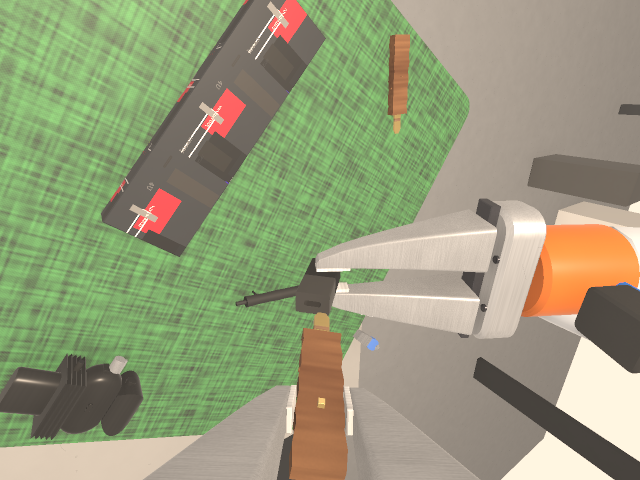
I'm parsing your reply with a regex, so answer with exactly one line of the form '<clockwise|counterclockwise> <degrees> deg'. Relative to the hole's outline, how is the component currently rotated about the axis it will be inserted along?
clockwise 9 deg
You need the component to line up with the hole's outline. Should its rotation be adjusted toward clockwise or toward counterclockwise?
It should be adjusted toward counterclockwise.
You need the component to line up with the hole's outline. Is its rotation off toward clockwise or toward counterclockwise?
It's off toward clockwise.
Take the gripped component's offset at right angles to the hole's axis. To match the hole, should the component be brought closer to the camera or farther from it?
Closer
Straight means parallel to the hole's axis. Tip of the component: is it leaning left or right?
Left.
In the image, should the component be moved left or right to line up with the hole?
Left
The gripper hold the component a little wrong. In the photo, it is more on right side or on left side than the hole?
Right side
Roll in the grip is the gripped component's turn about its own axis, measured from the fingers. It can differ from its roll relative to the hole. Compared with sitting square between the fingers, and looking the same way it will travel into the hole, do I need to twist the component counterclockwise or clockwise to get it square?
counterclockwise
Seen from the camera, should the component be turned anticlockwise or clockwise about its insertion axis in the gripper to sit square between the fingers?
Anticlockwise
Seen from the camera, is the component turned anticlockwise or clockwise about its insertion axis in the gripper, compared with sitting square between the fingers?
Clockwise
